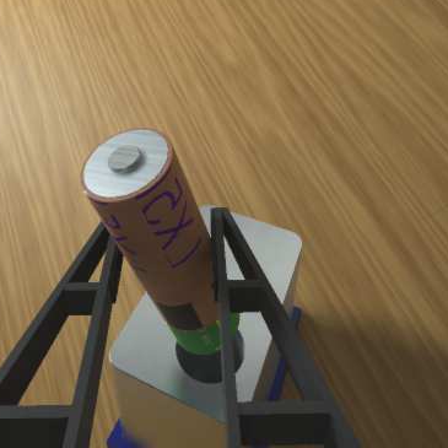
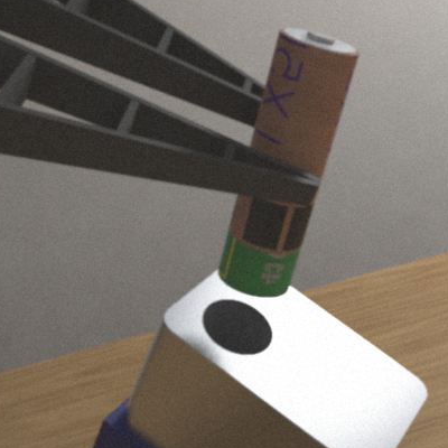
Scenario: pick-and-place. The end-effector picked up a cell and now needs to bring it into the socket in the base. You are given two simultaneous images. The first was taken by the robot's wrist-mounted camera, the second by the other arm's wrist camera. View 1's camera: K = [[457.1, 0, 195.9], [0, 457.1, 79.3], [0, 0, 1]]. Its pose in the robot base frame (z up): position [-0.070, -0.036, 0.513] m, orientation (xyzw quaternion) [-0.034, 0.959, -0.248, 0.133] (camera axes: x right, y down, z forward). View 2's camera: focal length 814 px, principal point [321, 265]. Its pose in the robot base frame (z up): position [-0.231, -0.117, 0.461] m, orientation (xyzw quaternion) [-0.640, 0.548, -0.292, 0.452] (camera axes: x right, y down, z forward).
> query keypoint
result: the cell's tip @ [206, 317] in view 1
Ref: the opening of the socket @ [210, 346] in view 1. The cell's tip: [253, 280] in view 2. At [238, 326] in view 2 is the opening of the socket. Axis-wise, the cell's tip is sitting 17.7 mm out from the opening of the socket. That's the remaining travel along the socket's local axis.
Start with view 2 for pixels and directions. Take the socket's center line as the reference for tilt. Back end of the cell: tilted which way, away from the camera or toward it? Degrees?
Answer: Away from the camera, 13.3°
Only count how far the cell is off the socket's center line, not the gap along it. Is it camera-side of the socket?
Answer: No.
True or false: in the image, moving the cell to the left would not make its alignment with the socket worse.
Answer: False
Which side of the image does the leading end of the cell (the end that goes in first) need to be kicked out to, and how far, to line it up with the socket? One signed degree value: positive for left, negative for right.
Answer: 9.5°
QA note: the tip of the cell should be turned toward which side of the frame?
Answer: Left
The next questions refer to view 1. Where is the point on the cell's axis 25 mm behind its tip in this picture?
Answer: [183, 273]
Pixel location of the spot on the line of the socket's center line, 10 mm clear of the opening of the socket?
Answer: [210, 327]
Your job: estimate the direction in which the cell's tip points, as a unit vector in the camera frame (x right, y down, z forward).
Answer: [0.26, 0.78, 0.57]
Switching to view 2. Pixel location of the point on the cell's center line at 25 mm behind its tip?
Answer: [275, 201]
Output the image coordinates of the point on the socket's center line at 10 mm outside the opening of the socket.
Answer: [249, 304]
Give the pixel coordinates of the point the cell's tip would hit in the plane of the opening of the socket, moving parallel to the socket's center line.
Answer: [233, 321]
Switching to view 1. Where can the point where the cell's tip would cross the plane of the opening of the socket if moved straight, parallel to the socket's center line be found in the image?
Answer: [205, 352]
